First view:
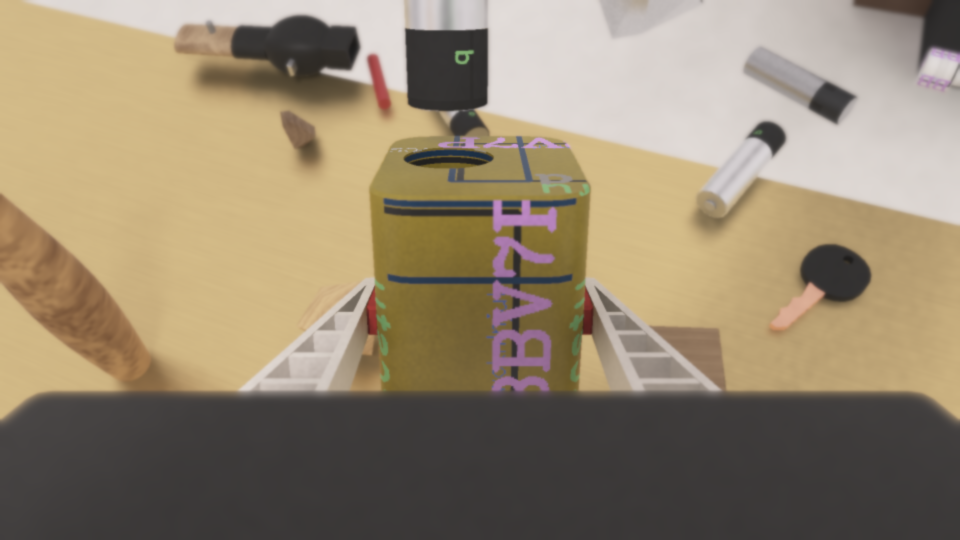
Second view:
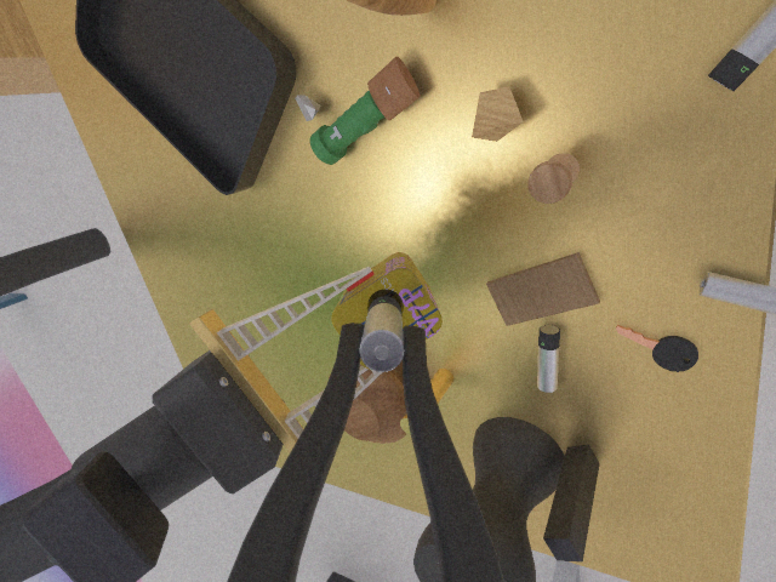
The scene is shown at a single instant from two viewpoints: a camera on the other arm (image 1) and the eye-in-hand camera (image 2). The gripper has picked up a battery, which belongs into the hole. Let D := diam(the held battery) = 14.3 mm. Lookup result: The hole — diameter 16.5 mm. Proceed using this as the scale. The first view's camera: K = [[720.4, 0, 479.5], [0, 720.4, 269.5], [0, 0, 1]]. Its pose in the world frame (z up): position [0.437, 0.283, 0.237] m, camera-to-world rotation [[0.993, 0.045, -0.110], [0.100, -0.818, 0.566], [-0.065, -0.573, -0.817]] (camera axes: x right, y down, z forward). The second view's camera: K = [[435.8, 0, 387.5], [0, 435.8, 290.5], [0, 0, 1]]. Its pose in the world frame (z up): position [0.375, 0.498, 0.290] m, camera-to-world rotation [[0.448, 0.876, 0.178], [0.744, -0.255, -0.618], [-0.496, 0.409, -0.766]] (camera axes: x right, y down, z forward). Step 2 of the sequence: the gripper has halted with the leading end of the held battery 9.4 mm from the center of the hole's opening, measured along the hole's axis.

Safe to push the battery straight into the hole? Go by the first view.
Yes. It's lined up and straight, so slide it straight in.

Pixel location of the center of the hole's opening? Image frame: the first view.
(448, 157)

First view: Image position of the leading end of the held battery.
(447, 105)

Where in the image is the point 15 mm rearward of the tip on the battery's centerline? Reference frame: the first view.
(446, 15)

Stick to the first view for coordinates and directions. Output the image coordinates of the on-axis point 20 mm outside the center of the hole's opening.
(446, 42)

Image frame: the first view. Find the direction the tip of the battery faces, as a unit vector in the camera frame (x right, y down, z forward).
[0.00, 0.93, 0.38]

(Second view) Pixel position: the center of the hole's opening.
(385, 306)

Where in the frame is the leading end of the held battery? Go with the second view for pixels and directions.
(384, 312)

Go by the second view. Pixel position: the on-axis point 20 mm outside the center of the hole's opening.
(384, 318)

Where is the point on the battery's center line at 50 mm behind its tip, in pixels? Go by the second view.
(381, 351)

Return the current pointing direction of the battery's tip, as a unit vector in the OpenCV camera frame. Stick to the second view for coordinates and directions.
[0.01, -0.21, 0.98]

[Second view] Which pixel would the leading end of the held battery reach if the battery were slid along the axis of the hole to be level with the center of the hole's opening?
(385, 306)

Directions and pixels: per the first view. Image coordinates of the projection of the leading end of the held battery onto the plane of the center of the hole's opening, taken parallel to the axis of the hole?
(448, 157)

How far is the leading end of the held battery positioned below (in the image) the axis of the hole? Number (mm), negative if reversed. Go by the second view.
0

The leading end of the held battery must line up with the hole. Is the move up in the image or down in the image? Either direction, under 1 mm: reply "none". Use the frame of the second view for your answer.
none
